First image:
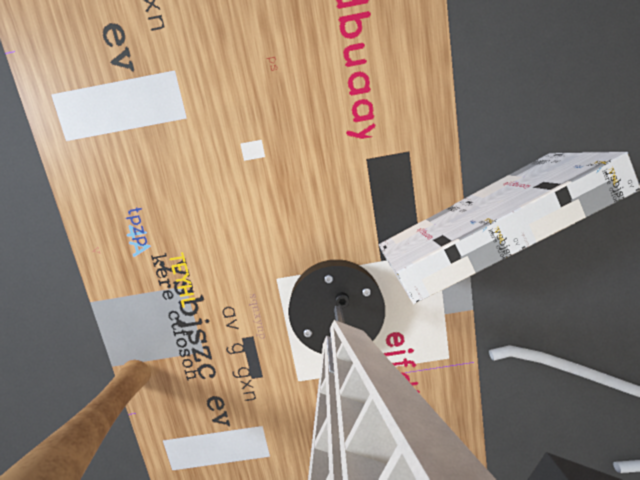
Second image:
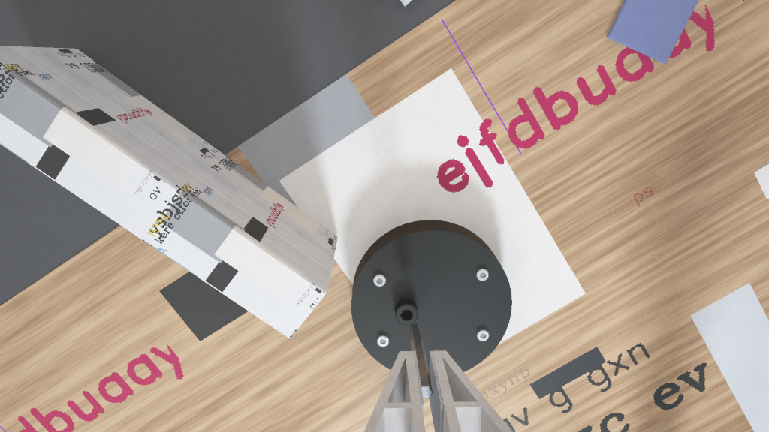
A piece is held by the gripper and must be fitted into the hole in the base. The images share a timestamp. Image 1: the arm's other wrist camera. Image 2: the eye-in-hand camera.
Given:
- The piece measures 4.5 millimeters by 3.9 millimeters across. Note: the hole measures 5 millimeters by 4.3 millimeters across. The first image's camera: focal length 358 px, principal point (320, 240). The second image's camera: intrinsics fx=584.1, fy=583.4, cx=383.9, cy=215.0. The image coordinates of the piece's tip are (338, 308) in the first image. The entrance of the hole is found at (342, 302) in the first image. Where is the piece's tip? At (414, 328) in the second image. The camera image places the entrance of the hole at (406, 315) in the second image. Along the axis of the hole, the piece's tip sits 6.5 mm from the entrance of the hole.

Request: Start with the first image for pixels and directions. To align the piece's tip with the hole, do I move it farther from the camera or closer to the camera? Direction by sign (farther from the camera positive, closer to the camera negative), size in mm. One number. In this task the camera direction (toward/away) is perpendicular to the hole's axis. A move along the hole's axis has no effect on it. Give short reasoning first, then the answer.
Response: The first image: tip at (338, 308), hole at (342, 302)
The second image: tip at (414, 328), hole at (406, 315)
Let g be the gap along the axis, d the offset away from the first image's camera, and s the offset to the right in the first image
s ≈ -3.1 mm
In the first image it looks 3.5 mm out along the axis: 0.39 g + 0.92 d + 0.02 s = 3.5
In the second image it looks 5.0 mm out along the axis: 0.42 g - 0.34 d - 0.84 s = 5.0
Solving: g = 6.6 mm, d = 1.1 mm
Answer: -1.1
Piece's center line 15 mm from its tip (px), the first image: (339, 320)
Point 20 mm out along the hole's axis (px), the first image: (344, 316)
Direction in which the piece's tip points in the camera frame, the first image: [-0.02, -0.23, 0.97]
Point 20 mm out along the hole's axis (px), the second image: (410, 340)
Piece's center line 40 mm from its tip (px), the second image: (424, 386)
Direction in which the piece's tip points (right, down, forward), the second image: [-0.02, -0.23, 0.97]
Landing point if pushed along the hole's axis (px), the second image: (413, 320)
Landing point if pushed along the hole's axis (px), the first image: (337, 304)
